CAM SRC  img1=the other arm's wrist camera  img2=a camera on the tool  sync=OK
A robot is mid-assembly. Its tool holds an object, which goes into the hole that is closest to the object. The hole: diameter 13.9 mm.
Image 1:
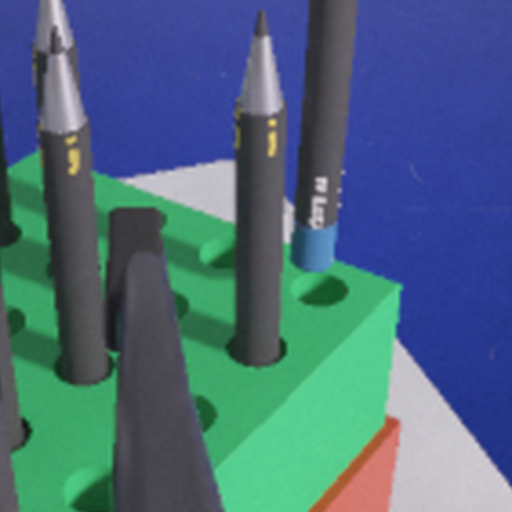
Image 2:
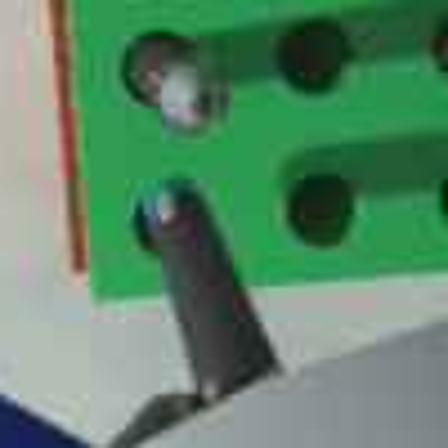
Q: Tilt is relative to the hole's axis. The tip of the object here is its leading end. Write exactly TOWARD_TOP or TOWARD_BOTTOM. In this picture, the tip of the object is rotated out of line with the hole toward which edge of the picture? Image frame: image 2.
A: TOWARD_TOP

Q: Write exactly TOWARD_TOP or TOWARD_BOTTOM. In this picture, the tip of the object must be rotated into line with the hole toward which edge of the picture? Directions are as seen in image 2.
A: TOWARD_BOTTOM

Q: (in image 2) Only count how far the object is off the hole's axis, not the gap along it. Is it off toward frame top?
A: Yes

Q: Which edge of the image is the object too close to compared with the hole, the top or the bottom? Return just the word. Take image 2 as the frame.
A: top

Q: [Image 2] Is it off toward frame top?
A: Yes
